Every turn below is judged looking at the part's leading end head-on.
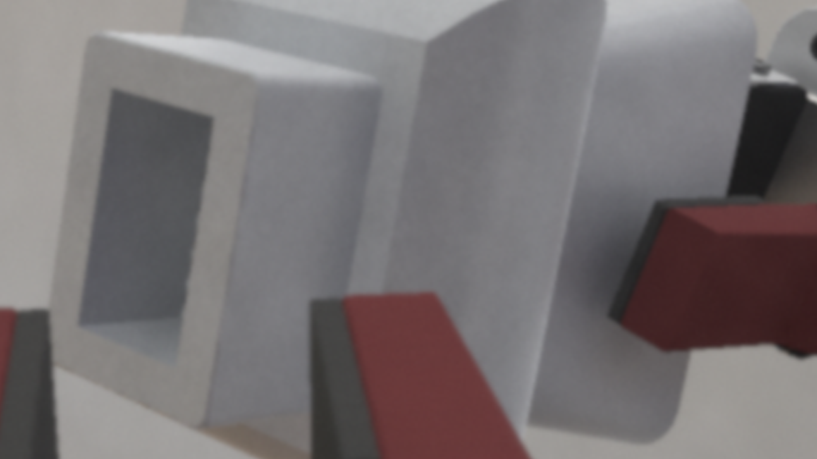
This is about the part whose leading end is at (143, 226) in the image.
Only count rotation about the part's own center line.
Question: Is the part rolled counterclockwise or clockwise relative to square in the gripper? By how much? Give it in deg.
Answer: 12° counterclockwise
